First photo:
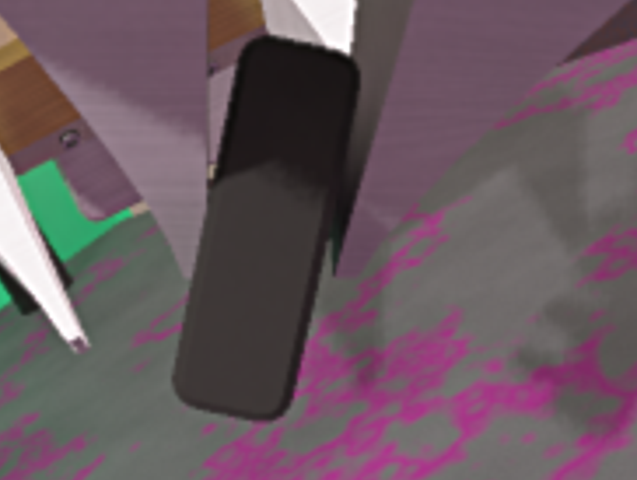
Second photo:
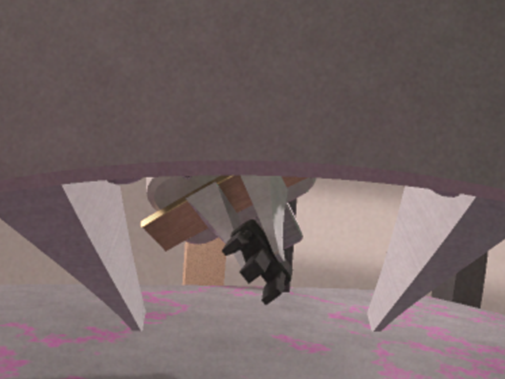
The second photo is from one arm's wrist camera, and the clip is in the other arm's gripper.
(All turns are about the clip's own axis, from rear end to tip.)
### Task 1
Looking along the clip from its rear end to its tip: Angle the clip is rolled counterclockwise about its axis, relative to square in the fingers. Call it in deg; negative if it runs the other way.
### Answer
-11

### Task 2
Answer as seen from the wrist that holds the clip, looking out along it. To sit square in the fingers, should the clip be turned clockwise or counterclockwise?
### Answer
counterclockwise

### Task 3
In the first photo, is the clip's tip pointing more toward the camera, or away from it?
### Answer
away

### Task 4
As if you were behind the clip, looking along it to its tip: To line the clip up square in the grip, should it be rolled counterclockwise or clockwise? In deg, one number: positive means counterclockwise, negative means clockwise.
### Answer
+11

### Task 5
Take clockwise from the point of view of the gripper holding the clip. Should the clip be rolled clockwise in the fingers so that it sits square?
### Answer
no
